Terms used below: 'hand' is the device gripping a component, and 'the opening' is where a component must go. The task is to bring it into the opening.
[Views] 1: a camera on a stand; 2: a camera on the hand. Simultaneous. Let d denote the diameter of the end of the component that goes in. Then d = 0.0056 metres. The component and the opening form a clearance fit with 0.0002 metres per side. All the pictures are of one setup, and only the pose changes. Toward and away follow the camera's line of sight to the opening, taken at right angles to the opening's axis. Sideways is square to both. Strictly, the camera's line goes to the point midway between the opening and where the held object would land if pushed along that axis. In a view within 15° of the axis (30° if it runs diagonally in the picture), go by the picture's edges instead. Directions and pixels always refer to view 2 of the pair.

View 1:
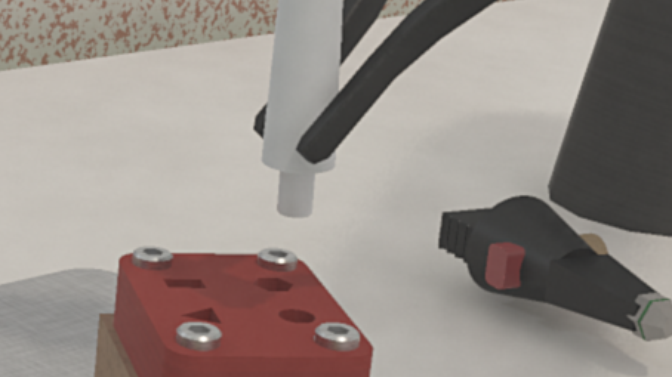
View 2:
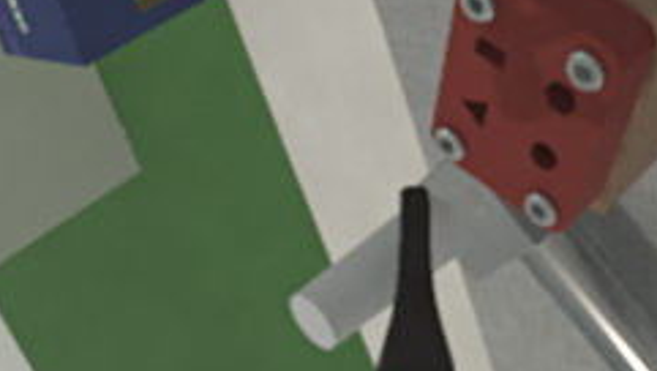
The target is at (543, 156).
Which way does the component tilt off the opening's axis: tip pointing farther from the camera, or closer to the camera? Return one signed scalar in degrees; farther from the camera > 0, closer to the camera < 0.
-1

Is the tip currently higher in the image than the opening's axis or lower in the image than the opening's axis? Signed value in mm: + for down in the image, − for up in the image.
-2.2

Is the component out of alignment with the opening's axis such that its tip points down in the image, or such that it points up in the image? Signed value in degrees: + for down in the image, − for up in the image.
2

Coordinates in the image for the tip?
(474, 198)

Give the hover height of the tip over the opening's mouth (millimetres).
17.1

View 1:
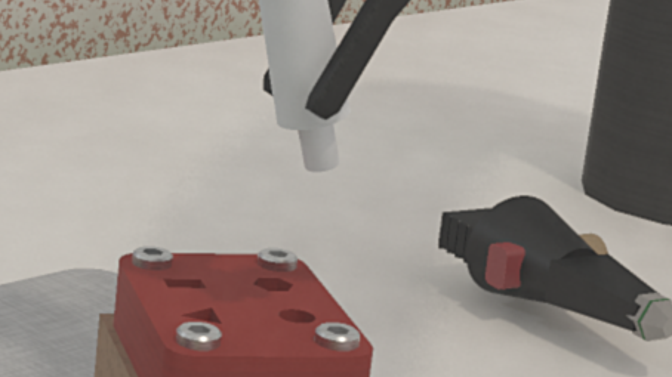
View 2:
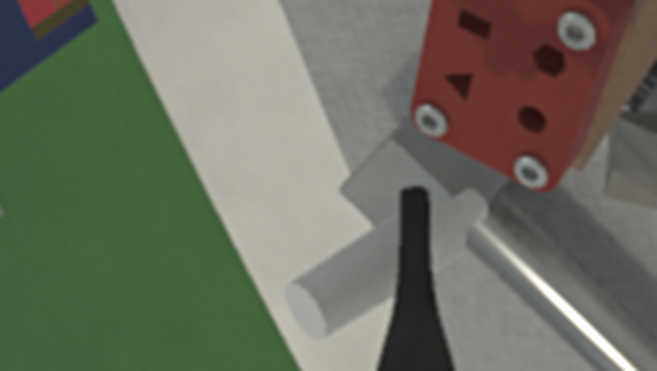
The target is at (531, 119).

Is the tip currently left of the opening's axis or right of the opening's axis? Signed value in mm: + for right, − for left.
1.3

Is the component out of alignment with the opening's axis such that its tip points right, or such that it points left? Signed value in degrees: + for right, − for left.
16

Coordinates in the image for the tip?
(476, 203)

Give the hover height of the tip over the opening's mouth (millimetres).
25.1

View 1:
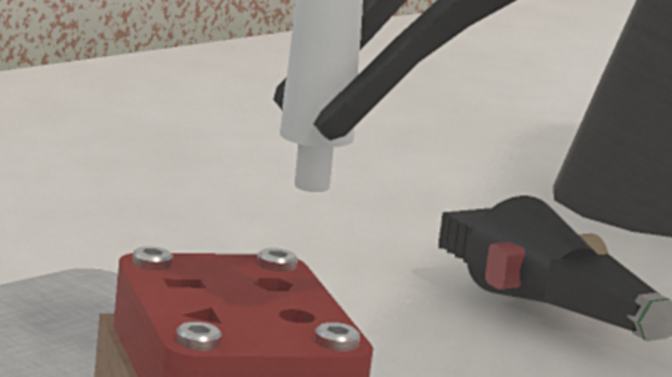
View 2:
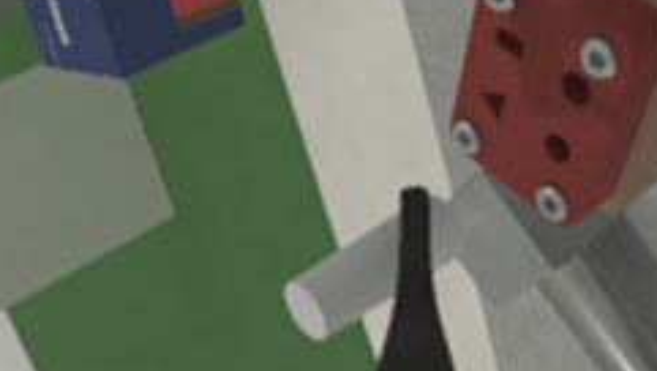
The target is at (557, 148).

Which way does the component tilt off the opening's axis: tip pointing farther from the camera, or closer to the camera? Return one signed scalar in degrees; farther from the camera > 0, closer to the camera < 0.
-1

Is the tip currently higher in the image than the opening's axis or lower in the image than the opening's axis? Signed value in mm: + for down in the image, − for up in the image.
0.1

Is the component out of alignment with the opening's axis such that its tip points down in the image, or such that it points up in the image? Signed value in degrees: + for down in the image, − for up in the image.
1

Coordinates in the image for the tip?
(476, 203)

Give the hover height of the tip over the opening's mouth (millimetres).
21.7

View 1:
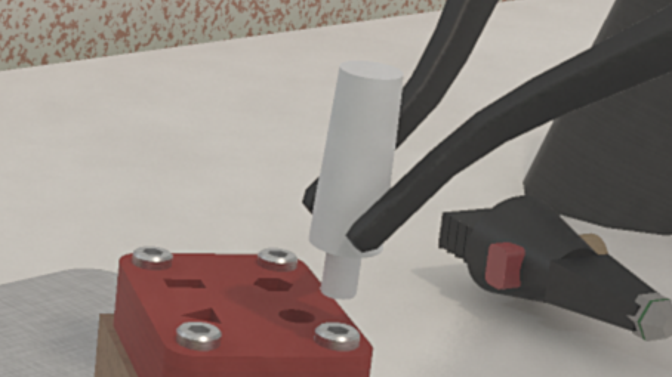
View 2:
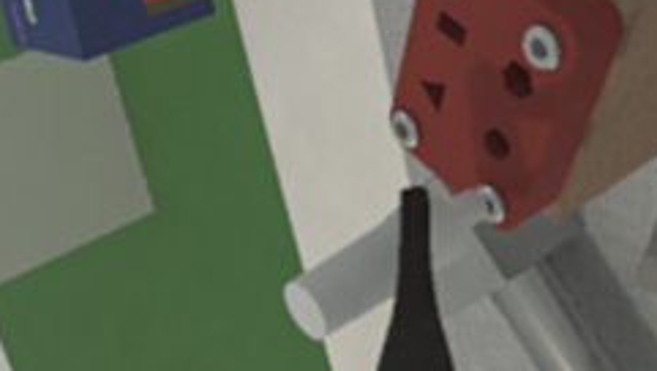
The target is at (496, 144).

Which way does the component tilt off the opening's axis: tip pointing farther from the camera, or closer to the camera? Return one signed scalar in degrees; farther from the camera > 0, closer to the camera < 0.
-2

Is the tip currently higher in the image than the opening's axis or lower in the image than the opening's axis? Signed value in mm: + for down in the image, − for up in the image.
6.8

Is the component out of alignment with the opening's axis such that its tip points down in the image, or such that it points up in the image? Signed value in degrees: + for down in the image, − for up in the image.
-2

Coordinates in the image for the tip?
(476, 203)

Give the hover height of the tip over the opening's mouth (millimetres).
6.7
